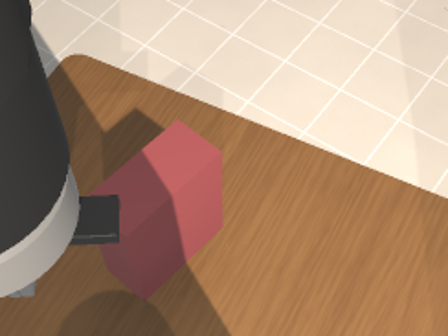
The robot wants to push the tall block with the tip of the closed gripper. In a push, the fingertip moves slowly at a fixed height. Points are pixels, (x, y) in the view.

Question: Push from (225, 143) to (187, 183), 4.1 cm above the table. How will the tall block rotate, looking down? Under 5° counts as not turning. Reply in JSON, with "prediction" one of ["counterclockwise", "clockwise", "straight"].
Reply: {"prediction": "straight"}
